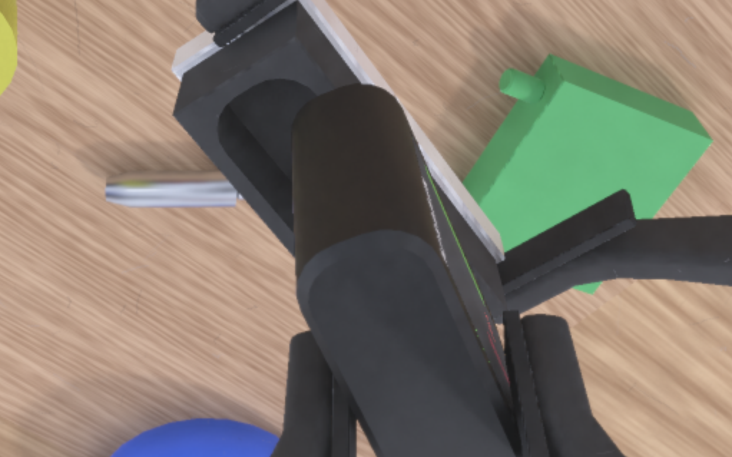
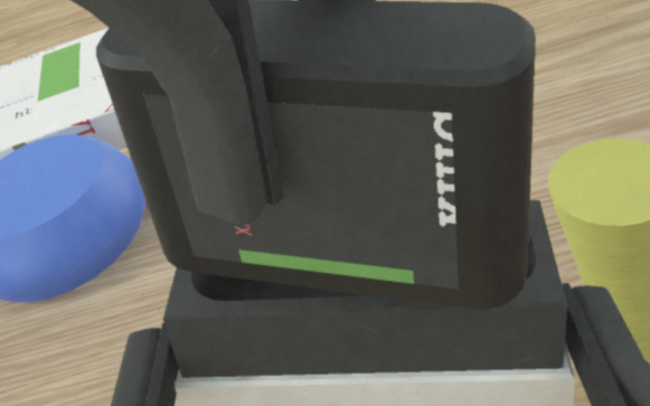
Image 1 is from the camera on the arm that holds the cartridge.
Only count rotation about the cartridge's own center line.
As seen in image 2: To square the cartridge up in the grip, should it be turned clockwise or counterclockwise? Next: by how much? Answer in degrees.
clockwise, 16°
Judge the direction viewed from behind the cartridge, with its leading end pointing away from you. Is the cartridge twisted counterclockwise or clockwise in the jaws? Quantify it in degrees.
counterclockwise, 16°
